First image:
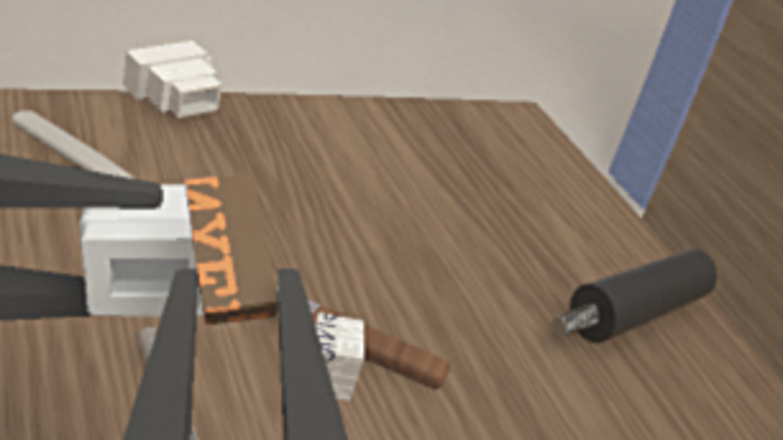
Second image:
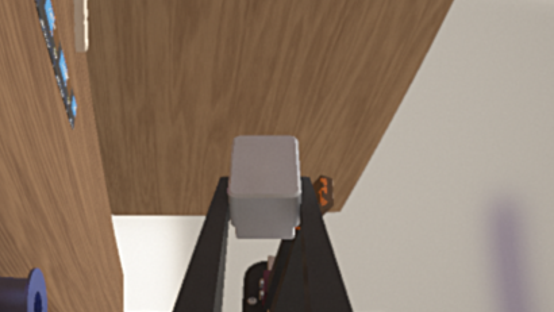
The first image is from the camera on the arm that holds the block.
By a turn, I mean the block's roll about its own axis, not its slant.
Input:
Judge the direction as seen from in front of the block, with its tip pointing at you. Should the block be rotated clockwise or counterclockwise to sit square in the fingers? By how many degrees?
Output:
clockwise, 2°

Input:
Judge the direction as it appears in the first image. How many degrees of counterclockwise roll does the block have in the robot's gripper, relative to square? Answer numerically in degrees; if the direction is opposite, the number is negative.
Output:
-2
